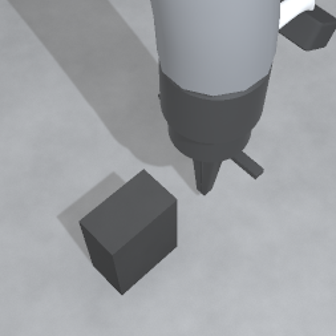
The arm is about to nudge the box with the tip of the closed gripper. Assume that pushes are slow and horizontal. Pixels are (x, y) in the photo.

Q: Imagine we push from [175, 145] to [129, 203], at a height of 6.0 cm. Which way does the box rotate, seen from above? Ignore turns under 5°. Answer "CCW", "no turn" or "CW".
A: CCW
